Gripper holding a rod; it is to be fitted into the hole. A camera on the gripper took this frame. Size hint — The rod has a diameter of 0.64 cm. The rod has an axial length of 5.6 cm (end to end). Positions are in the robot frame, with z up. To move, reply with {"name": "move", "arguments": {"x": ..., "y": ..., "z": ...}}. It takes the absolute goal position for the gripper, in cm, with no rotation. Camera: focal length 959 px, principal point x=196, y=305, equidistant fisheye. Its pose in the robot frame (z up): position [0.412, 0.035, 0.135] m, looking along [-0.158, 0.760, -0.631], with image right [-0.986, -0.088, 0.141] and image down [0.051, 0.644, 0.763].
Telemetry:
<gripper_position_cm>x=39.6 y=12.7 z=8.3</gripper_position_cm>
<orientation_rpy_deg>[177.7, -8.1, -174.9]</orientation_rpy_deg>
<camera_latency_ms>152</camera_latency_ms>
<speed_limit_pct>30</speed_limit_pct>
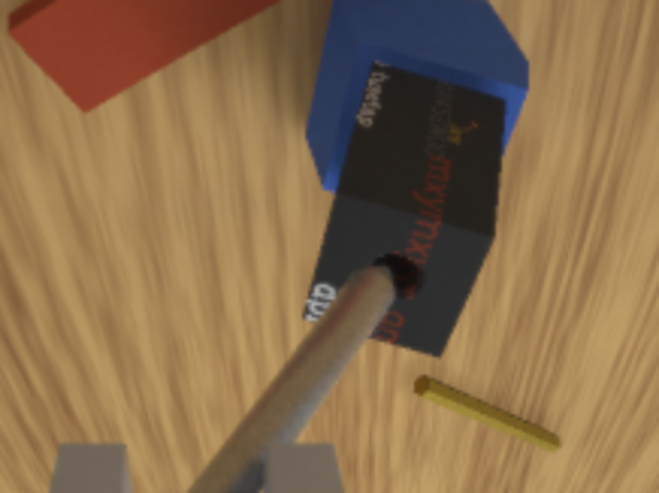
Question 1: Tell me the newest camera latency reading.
152 ms
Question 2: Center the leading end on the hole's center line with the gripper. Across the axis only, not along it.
{"name": "move", "arguments": {"x": 39.4, "y": 13.4, "z": 8.4}}
